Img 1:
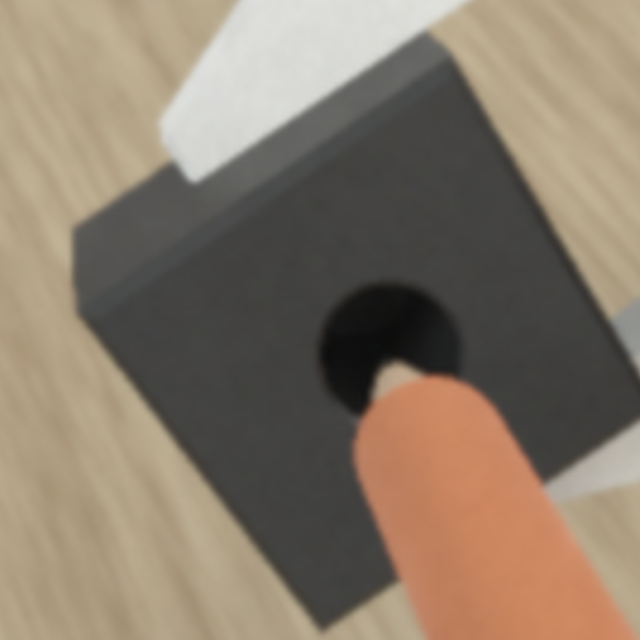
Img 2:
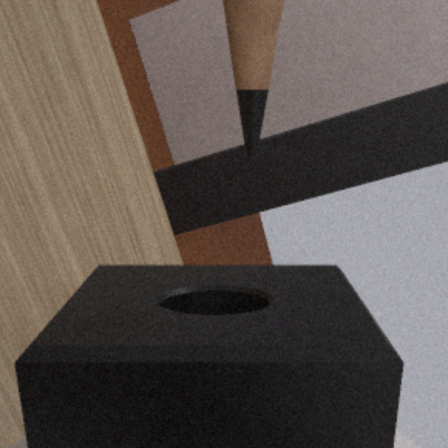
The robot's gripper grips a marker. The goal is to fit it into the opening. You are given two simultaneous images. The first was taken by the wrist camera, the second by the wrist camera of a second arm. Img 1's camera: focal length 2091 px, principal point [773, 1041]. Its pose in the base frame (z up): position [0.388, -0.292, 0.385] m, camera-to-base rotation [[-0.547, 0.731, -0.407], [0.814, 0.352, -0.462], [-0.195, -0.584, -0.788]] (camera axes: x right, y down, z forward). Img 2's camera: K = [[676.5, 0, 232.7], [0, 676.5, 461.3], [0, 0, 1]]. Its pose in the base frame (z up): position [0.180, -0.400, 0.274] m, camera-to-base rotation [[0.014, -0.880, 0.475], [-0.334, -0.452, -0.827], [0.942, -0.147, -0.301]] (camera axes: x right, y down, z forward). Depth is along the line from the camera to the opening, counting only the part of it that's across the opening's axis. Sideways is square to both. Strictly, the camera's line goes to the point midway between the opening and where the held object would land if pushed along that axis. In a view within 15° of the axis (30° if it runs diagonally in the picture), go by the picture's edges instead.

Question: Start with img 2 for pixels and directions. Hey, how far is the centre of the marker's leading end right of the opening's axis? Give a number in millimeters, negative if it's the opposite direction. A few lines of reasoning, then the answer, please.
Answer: Leading end at [251, 155], opening at [215, 298]
Gap along the axis ≈ 20.1 mm
Pushed straight in, it lands at [249, 298]
Its miss has a component of 34.7 px right
Scale that way ≈ 6.49 px/mm
Offset = 34.7 / 6.49 = 5.3 mm
Final answer: 5.3
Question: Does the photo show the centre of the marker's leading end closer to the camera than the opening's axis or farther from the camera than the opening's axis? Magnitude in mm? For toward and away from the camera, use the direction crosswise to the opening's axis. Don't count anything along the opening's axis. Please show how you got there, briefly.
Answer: Img 2: leading end at [251, 155], opening at [215, 298]
Img 1: leading end at [387, 366], opening at [392, 358]
Let g be the gap along the axis, d the offset away from img 2's camera, and s the offset to the right in img 2
s ≈ 5.4 mm
In img 2 it looks 19.5 mm out along the axis: 0.97 g + 0.24 d - 0.01 s = 19.5
In img 1 it looks -0.9 mm across the axis (right is positive): -0.99 d - 0.13 s = -0.9
Solving: g = 20.1 mm, d = 0.2 mm
Final answer: farther, 0.2 mm
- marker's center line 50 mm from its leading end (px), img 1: [461, 511]
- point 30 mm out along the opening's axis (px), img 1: [429, 432]
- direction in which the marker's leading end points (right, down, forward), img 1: [-0.28, -0.52, 0.80]
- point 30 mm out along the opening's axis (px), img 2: [212, 74]
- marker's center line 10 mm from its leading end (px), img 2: [252, 73]
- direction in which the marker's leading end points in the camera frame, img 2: [0.00, 0.88, 0.47]
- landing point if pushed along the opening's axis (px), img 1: [365, 320]
